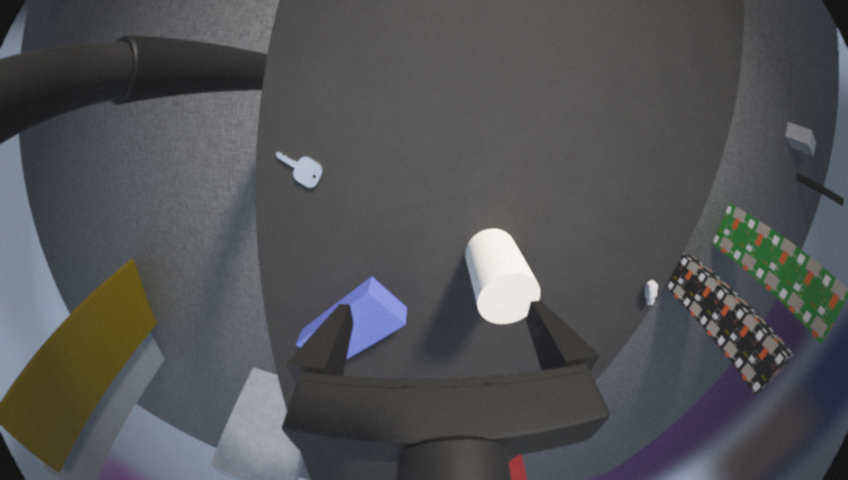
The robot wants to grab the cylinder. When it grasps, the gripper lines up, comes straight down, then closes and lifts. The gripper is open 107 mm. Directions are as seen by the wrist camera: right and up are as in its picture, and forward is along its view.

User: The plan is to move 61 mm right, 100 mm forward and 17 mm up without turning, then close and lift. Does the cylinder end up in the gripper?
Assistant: Yes

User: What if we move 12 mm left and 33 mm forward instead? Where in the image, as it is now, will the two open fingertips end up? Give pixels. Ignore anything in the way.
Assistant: (347, 301) and (496, 300)

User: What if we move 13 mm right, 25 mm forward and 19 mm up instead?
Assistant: (378, 277) and (534, 274)

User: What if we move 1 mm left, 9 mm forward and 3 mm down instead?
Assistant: (353, 314) and (522, 311)

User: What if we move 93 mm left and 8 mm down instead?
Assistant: (229, 313) and (375, 324)

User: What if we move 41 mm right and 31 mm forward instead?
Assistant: (420, 303) and (563, 297)

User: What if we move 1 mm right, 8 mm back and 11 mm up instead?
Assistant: (350, 297) and (535, 294)

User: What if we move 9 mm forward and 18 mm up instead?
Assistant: (354, 281) and (524, 278)

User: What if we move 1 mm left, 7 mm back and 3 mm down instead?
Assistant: (348, 321) and (531, 317)
